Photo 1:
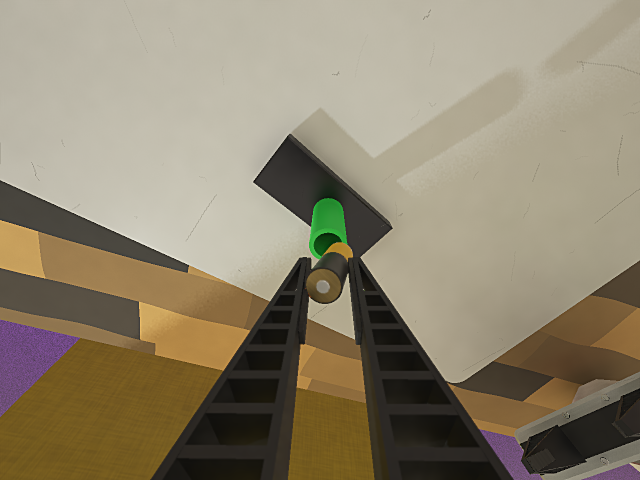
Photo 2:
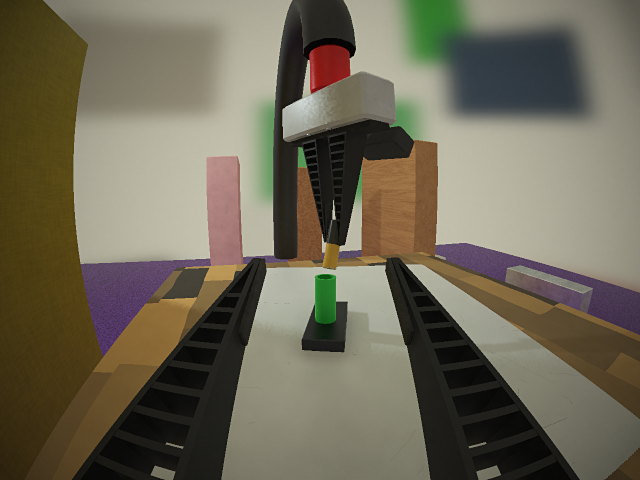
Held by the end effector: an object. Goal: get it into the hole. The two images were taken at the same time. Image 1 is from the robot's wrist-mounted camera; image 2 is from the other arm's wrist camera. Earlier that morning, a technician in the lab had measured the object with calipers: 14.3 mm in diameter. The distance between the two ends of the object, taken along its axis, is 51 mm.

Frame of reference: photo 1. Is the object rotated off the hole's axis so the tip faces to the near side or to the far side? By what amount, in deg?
Far side, 19 degrees
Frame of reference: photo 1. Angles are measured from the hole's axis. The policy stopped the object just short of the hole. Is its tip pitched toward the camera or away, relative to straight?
Its tip is pitched away from the camera.
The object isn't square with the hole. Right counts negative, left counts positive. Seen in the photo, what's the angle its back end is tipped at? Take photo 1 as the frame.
9°
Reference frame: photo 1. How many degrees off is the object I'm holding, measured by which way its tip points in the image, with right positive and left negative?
9°
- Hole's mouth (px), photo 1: (328, 245)
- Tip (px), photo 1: (339, 254)
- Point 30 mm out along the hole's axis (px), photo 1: (327, 276)
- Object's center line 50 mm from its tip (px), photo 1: (323, 286)
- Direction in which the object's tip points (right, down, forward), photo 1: [0.18, -0.17, 0.97]
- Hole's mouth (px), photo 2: (325, 276)
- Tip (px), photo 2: (329, 268)
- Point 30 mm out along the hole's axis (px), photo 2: (325, 248)
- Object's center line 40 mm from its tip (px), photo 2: (335, 230)
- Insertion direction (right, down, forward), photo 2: [0.01, 0.99, 0.17]
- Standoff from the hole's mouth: 10 mm
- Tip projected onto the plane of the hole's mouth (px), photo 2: (329, 278)
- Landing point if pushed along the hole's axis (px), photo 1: (339, 245)
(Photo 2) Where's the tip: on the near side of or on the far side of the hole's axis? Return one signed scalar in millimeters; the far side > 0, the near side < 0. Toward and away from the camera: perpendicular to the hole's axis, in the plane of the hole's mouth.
-5
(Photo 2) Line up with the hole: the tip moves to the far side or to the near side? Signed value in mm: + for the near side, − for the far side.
-5
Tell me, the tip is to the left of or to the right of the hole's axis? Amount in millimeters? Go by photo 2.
Right, 4 mm
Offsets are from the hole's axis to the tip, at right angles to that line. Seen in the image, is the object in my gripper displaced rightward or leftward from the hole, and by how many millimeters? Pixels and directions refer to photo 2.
Rightward, 4 mm
